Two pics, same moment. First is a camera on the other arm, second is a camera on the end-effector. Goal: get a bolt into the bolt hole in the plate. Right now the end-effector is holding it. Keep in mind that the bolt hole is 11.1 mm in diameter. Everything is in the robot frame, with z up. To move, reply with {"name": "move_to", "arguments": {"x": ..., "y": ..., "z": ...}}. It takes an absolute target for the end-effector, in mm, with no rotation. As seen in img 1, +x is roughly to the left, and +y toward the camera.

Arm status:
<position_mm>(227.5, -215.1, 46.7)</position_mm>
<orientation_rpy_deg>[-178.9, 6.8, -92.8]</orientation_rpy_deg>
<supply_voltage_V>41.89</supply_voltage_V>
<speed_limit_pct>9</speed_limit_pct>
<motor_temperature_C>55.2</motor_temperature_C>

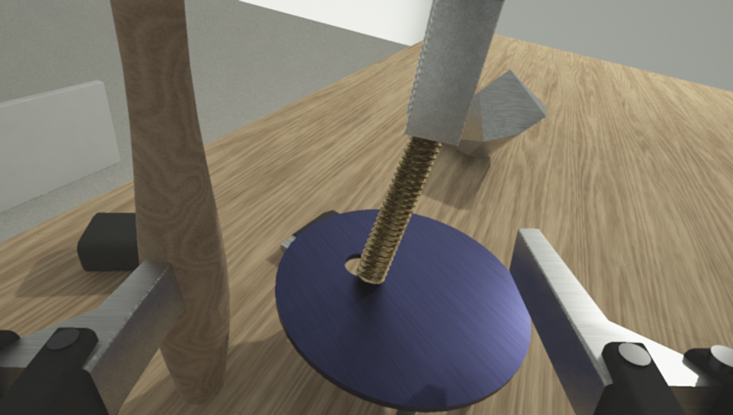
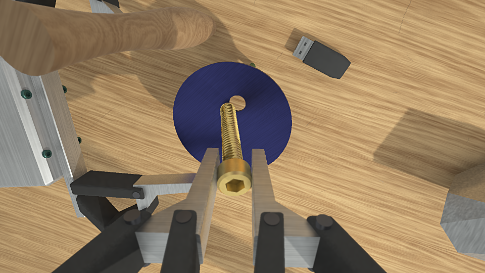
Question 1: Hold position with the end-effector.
{"name": "move_to", "arguments": {"x": 227.5, "y": -215.1, "z": 46.7}}

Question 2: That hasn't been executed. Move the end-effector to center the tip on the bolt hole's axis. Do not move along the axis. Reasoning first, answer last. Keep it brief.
Now at (227.5, -215.1, 46.7)
Move by (3.2, -6.2, 0.0)
x: 227.5 + 3.2 = 230.7
y: -215.1 - 6.2 = -221.3
z: 46.7 + 0.0 = 46.7
Final answer: {"name": "move_to", "arguments": {"x": 230.7, "y": -221.3, "z": 46.7}}
